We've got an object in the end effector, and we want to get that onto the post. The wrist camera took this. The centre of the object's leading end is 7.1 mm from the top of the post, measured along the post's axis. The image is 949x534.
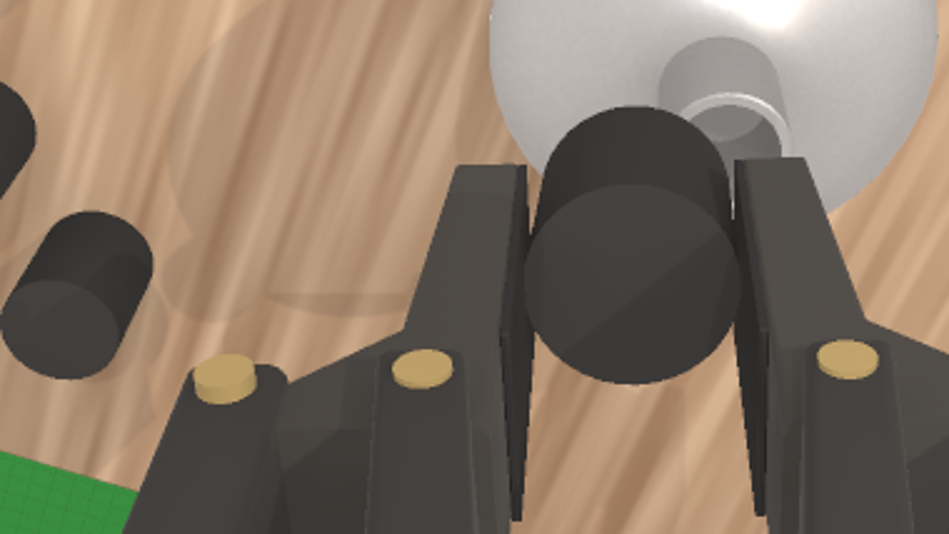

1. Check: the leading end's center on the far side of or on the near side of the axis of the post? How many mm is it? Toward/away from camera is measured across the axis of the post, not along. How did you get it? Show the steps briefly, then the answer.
Leading end at [635, 195], post at [727, 154]
Gap along the axis ≈ 7.1 mm
Pushed straight on, it lands at [634, 165]
Its miss has a component of 4.0 px to the far side
Scale that way ≈ 8.04 px/mm
Offset = 4.0 / 8.04 = 0.5 mm
Final answer: Far side, 0.5 mm
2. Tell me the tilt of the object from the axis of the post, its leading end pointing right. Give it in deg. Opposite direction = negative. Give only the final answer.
1
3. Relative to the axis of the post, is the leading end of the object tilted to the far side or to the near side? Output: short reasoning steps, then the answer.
Leading end at [635, 195]
20 mm back along its center line: [632, 265]
If it were straight, that would be at [638, 291]
The difference has a component of 25.2 px to the near side
At about 8.9 px/mm, that's 25.2 / 8.9 = 2.8 mm
Its rear end leans asin(2.8 / 20) = 8° that way, so its leading end points to the far side
Final answer: Far side
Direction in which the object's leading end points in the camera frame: [0.02, -0.35, 0.94]
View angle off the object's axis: 20°
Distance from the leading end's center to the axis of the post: 10.4 mm
